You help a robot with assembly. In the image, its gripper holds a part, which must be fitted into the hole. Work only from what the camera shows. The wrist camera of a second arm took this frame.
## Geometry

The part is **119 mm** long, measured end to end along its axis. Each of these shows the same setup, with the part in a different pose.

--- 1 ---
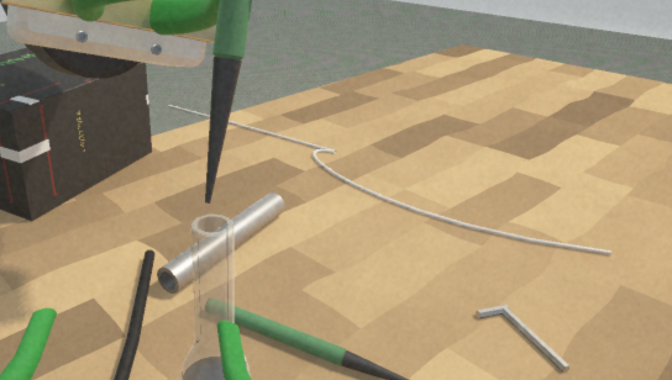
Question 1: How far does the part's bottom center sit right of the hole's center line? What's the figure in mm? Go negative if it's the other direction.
-1
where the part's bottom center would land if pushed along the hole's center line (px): x=208, y=222

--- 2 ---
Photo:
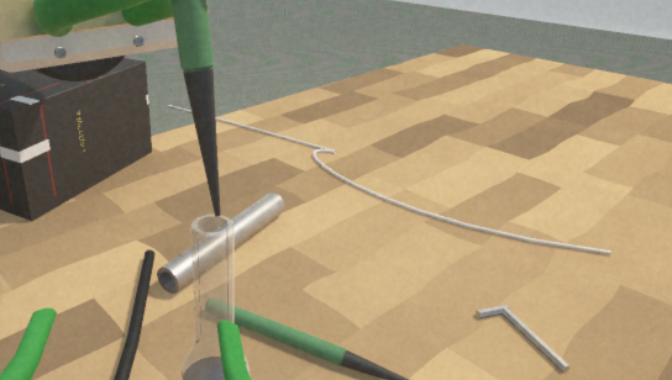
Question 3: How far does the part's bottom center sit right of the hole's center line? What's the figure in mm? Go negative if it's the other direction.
+2
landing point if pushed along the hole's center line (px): x=218, y=230

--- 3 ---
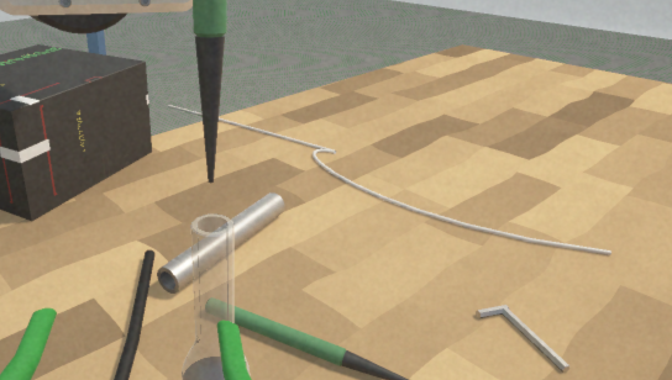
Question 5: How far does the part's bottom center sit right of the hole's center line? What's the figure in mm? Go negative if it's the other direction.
0
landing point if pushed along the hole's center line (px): x=211, y=217

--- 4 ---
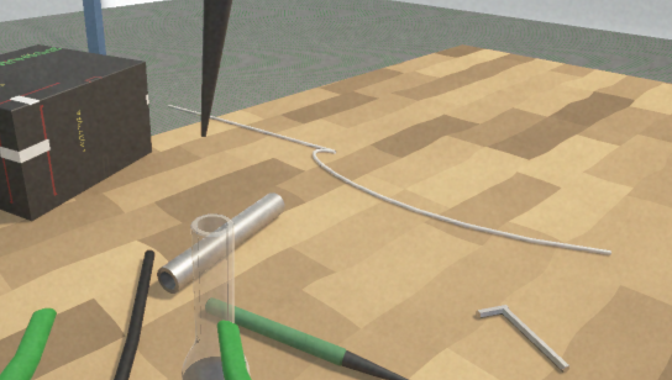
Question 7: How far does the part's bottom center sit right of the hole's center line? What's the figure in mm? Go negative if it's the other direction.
-2
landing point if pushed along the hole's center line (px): x=205, y=216

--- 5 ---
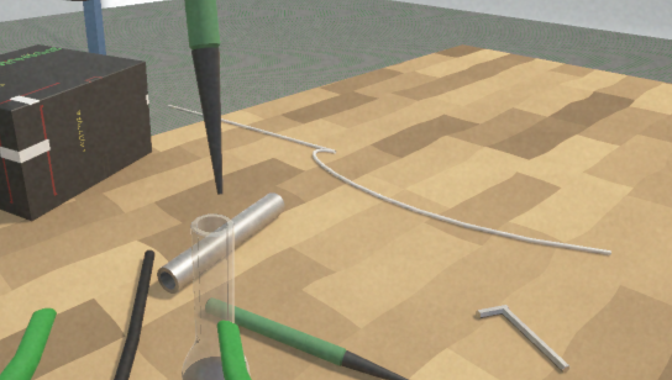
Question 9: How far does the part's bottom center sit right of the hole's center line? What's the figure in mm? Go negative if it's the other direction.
+2
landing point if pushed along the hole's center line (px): x=220, y=221

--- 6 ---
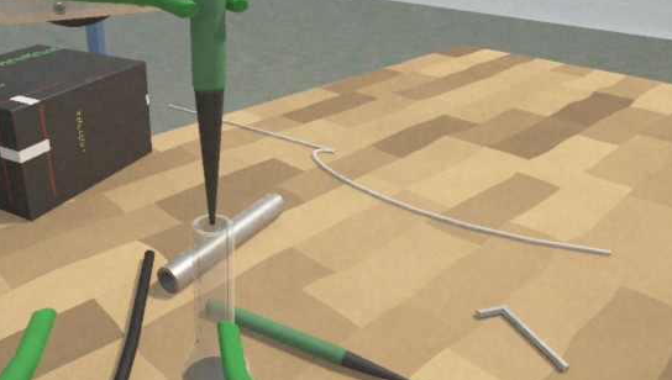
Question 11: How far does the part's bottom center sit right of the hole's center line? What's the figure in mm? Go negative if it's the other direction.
0
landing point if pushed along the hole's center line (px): x=212, y=224

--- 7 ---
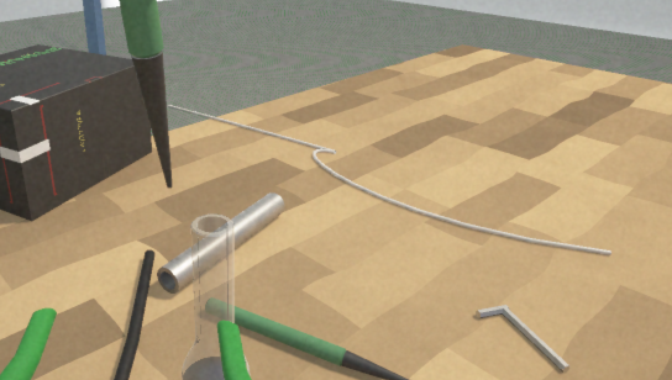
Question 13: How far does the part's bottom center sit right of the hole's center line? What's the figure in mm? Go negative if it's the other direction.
-12
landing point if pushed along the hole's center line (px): x=171, y=217

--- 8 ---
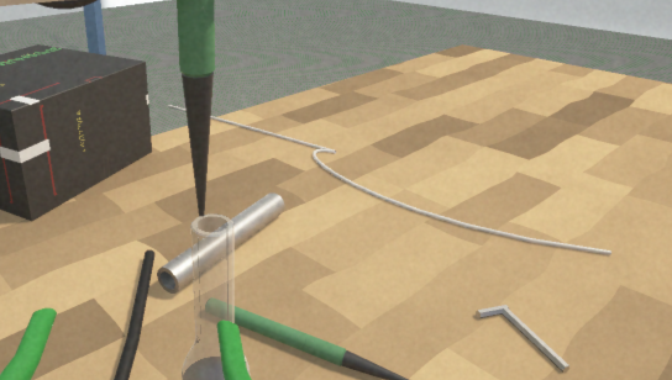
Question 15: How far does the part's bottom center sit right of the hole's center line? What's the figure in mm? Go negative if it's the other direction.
-3
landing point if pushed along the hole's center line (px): x=202, y=231
